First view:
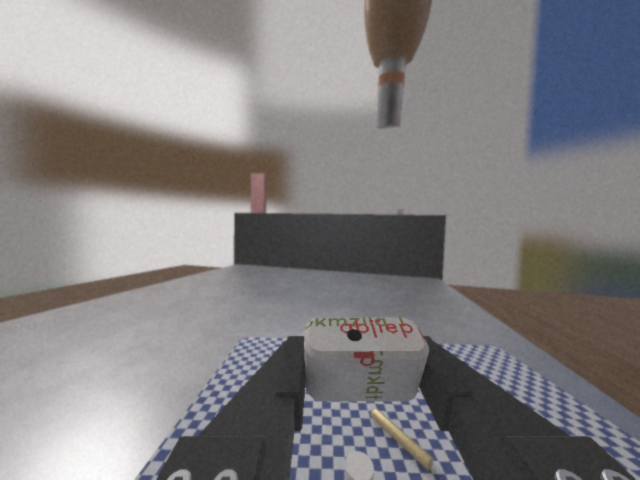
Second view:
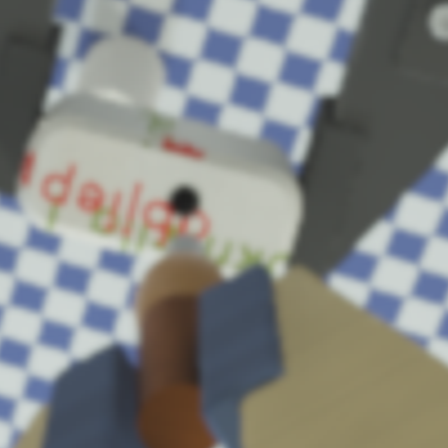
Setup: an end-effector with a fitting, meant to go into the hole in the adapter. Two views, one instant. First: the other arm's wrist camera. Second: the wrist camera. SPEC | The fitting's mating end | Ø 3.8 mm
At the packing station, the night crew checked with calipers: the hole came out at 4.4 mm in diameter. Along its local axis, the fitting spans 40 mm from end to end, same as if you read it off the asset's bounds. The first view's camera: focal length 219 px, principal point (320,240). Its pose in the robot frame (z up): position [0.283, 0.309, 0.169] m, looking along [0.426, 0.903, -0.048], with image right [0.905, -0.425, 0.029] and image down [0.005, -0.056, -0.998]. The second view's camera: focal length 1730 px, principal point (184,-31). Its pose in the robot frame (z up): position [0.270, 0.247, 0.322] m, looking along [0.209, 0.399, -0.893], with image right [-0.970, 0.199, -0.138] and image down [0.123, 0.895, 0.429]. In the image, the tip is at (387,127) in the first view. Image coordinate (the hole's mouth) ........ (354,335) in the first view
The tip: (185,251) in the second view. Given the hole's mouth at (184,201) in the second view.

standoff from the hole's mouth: 5.4 cm
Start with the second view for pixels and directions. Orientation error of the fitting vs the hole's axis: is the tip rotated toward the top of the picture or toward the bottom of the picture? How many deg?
3° up
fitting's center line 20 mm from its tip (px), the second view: (183,326)
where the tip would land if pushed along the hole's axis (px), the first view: (361,358)
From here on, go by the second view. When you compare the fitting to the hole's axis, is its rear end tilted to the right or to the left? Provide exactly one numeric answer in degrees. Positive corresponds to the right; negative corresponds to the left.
+1
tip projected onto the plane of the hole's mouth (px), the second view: (193,141)
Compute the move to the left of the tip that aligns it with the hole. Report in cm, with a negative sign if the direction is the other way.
+0.1
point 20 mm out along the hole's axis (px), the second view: (181,240)
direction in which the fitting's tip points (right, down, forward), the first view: [0.02, 0.93, 0.36]
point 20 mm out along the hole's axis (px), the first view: (359,277)
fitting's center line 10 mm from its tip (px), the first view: (393,50)
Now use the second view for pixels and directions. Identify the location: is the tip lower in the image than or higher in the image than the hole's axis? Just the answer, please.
higher
